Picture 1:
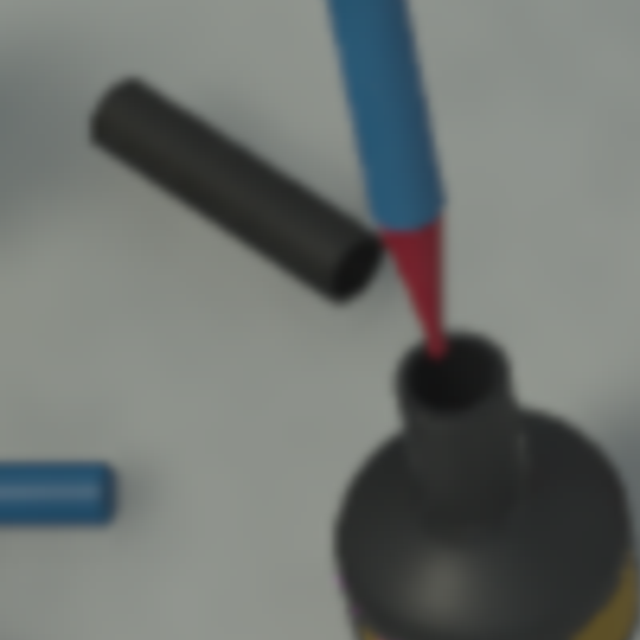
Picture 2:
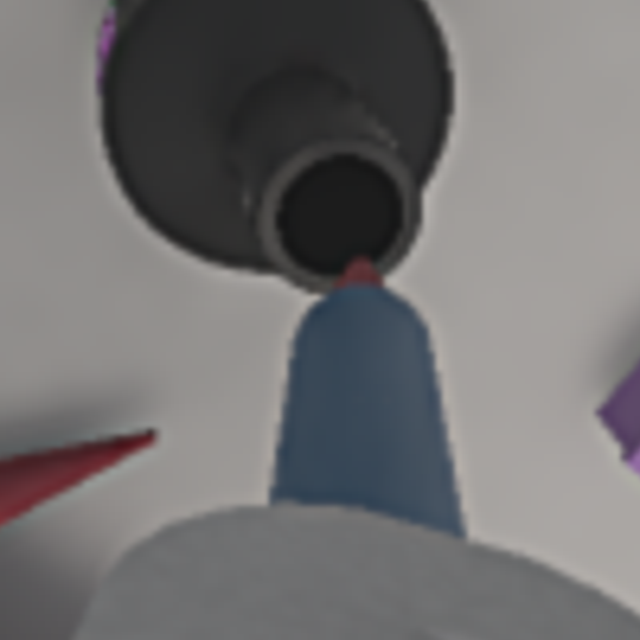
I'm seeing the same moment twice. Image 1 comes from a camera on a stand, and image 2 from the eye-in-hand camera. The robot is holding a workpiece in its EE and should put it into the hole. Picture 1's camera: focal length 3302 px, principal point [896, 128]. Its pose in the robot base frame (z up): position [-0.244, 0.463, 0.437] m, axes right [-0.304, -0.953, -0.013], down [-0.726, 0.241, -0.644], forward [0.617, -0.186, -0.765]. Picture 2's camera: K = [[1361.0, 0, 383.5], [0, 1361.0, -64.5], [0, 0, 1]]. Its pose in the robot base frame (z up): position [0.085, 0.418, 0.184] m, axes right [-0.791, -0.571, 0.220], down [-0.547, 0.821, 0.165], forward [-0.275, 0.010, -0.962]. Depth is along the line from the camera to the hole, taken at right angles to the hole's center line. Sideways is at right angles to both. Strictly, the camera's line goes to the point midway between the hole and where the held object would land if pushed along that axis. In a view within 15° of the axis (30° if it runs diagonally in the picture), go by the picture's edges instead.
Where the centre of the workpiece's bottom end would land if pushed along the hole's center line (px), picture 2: [343, 235]
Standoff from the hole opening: 8 mm
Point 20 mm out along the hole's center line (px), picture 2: [386, 303]
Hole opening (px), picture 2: [340, 216]
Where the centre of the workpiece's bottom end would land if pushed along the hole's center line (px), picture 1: [444, 386]
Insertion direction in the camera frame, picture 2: [-0.22, -0.16, 0.96]

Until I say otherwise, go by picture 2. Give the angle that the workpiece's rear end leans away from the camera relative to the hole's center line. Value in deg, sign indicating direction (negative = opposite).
-13

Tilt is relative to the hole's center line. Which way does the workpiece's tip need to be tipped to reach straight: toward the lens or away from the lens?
Toward the lens, by 13°.
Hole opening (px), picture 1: [452, 376]
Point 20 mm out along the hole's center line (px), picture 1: [435, 290]
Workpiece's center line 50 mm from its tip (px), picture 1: [377, 54]
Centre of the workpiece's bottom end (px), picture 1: [437, 351]
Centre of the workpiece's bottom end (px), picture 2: [360, 268]
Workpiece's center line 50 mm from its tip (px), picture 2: [364, 496]
